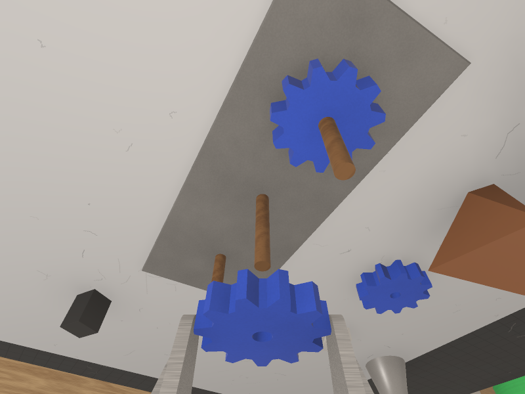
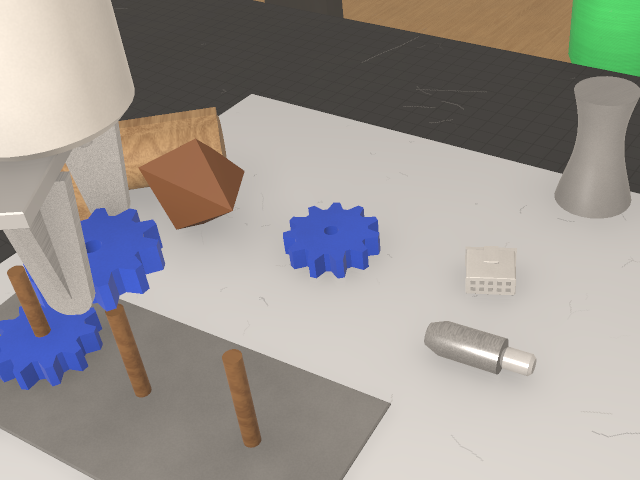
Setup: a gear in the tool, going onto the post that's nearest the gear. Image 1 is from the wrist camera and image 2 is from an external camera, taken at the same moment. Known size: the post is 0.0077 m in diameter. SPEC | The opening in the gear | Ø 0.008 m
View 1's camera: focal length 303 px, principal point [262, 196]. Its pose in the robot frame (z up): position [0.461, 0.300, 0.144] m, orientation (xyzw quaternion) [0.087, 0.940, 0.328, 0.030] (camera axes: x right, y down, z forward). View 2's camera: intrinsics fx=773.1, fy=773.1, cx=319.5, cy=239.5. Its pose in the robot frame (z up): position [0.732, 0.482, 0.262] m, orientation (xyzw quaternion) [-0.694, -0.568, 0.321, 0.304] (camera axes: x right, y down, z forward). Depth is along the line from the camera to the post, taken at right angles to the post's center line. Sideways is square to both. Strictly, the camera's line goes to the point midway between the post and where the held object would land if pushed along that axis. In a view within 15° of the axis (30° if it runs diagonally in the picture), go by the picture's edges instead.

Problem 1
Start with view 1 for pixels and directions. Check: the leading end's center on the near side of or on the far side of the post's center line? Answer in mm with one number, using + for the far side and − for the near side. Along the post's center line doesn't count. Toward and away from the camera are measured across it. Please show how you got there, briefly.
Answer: View 1: leading end at [262, 308], post at [262, 266]
View 2: leading end at [100, 270], post at [114, 309]
Let g be the gap along the axis, d the offset away from view 1's camera, and s the offset to the right in view 1
s ≈ 0.0 mm
In view 1 it looks 16.9 mm out along the axis: 0.78 g + 0.62 d = 16.9
In view 2 it looks 16.8 mm out along the axis: 0.78 g - 0.28 d + 0.56 s = 16.8
Solving: g = 21.6 mm, d = 0.1 mm
=> +0.1
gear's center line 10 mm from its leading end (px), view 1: [262, 331]
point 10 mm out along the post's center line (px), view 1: [262, 284]
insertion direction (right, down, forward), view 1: [0.00, -0.62, 0.78]
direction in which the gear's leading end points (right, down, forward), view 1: [0.00, -0.62, 0.78]
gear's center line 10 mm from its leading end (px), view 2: [93, 250]
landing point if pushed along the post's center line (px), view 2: [114, 309]
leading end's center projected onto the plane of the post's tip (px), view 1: [262, 266]
